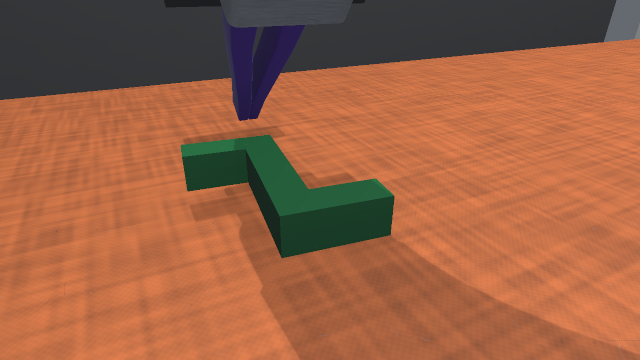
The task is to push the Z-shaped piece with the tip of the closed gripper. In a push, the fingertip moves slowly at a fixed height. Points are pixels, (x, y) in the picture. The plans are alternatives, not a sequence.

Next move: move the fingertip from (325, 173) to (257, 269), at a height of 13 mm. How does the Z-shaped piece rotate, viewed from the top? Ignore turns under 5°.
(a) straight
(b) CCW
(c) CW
c

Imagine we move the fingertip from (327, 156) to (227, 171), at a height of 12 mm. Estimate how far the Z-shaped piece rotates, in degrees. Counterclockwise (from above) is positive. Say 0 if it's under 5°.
22

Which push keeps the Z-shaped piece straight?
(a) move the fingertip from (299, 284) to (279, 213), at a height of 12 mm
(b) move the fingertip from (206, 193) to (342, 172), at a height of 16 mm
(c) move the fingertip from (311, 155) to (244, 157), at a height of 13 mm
(a)

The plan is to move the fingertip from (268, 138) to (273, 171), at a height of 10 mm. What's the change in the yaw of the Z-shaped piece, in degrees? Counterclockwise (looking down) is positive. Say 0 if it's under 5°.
0

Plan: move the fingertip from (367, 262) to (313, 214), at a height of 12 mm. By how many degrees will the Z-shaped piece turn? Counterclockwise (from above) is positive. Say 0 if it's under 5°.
0

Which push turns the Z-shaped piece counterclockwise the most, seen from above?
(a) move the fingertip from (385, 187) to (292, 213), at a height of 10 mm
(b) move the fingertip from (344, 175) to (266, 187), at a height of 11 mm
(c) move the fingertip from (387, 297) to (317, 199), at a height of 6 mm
(c)

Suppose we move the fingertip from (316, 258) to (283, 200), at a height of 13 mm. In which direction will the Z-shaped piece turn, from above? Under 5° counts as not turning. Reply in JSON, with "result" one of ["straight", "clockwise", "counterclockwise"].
{"result": "straight"}

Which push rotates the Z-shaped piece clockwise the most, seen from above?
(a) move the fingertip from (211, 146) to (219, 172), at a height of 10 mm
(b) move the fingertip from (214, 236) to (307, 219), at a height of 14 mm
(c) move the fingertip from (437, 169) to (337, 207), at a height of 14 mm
(c)
